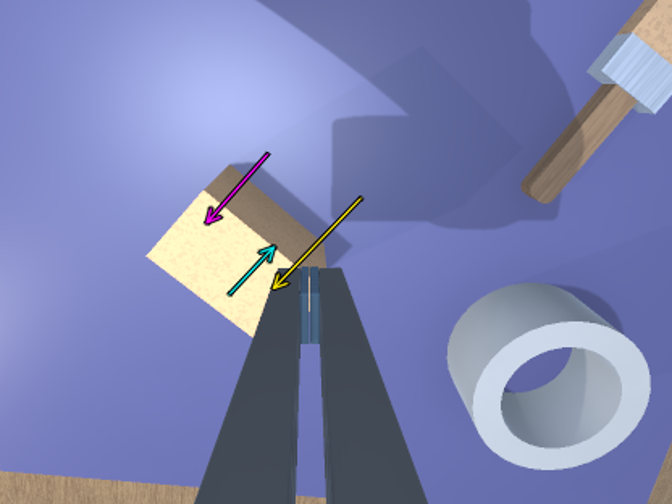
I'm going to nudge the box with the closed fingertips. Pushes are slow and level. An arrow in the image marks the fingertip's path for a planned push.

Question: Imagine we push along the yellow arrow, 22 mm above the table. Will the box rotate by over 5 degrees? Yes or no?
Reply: Yes
